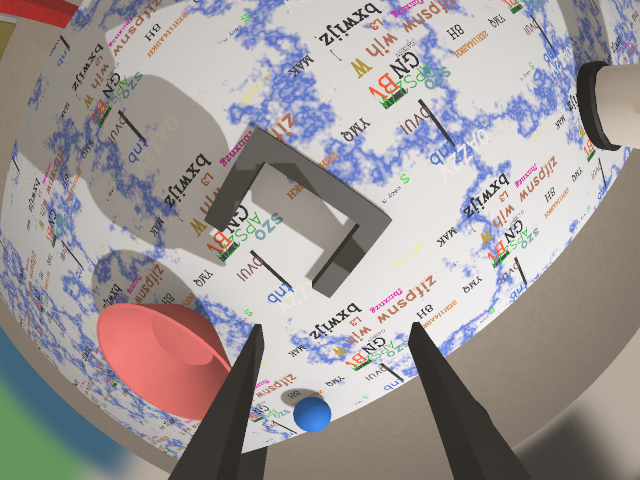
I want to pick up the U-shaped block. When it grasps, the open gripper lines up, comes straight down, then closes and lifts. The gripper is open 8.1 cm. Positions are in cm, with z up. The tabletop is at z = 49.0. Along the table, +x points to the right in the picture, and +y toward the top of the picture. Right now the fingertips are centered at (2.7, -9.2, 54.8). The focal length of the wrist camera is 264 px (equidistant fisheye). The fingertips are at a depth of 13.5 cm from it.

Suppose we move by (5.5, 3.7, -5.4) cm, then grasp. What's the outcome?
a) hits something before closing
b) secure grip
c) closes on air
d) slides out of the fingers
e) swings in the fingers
a

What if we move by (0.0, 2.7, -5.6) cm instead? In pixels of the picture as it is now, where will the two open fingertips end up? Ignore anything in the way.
(274, 250) and (392, 250)

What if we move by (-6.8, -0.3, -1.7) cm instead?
(171, 312) and (290, 321)

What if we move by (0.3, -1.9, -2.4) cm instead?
(277, 333) and (399, 331)

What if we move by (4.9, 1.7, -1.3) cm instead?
(353, 296) and (479, 289)
